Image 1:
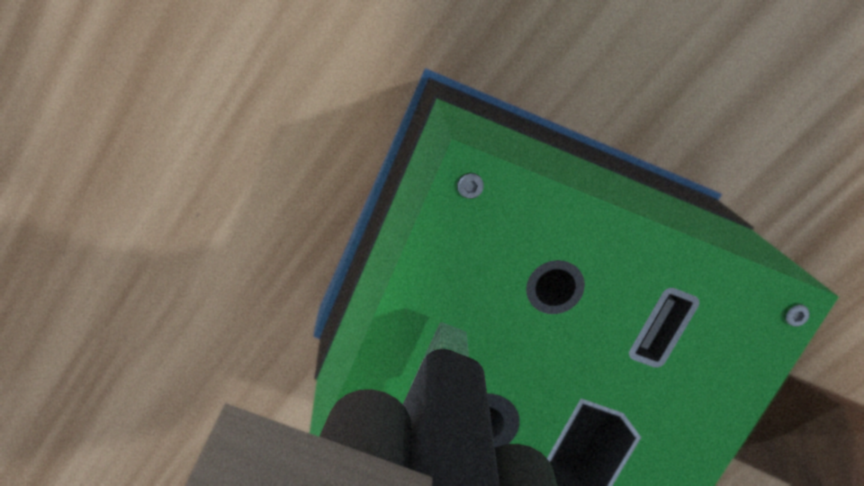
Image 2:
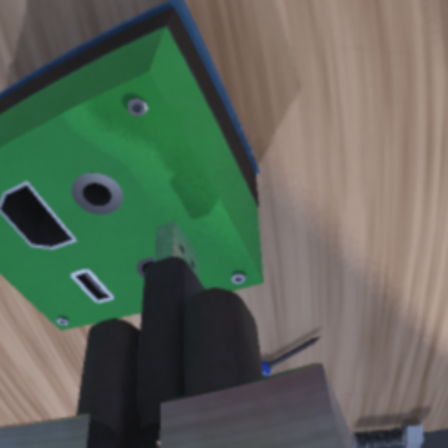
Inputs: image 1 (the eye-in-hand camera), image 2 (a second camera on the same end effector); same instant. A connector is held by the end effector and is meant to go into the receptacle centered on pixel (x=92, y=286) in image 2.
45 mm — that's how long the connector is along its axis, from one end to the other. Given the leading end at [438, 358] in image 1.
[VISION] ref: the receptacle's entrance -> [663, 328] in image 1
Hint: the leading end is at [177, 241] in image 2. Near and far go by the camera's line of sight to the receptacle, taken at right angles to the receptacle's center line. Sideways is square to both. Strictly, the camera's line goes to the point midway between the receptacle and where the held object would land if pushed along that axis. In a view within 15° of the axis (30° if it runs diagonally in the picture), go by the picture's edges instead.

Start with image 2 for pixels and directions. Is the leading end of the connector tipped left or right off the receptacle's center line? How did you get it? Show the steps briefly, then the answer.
Leading end at [177, 241]
30 mm back along its center line: [177, 358]
If it were straight, that would be at [164, 359]
The difference has a component of 11.6 px right
At about 5.62 px/mm, that's 11.6 / 5.62 = 2.1 mm
Its rear end leans asin(2.1 / 30) = 4° that way, so its leading end points left
Answer: Left
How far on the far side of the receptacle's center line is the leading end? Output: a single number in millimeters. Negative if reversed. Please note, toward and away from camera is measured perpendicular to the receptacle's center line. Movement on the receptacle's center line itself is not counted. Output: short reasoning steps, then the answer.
Image 2: leading end at [177, 241], receptacle at [92, 286]
Image 1: leading end at [438, 358], receptacle at [663, 328]
Let g be the gap along the axis, d the offset away from image 2's camera, and s the offset to the right in image 2
s ≈ 18.7 mm
In image 2 it looks -14.5 mm out along the axis: 0.8 g + 0.6 d - 0.06 s = -14.5
In image 1 it looks -30.4 mm across the axis (right is positive): 0.99 d + 0.17 s = -30.4
Solving: g = 8.7 mm, d = -33.9 mm
Answer: -33.9
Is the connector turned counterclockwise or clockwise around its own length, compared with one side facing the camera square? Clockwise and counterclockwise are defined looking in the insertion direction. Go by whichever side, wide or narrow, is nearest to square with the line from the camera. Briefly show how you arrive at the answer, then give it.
Across its leading end, its midline runs from [168, 244] to [186, 238]
Square to the camera, that would run from [167, 241] to [187, 241]
So it's rolled about 27° counterclockwise
Answer: Counterclockwise
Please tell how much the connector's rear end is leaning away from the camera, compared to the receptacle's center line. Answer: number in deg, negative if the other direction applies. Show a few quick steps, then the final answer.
Leading end at [177, 241]
30 mm back along its center line: [177, 358]
If it were straight, that would be at [164, 359]
The difference has a component of 3.2 px closer to the camera
At about 2.88 px/mm, that's 3.2 / 2.88 = 1.1 mm
Its rear end leans asin(1.1 / 30) = 2° that way, so its leading end points farther from the camera
Answer: -2
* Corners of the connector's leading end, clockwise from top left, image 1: [440, 320], [467, 331], [436, 395], [410, 385]
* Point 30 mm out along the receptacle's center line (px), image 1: [741, 433]
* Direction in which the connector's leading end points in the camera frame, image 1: [0.00, -0.32, 0.95]
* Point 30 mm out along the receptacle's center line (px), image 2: [69, 377]
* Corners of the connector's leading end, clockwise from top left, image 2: [156, 226], [174, 219], [198, 255], [180, 261]
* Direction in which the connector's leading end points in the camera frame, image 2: [0.00, -0.69, 0.72]
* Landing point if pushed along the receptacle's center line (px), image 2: [180, 215]
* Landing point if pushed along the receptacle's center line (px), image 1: [434, 331]
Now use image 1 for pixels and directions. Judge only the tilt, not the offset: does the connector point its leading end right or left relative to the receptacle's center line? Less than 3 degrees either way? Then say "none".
none
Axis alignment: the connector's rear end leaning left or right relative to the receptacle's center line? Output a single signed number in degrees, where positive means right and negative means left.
-2
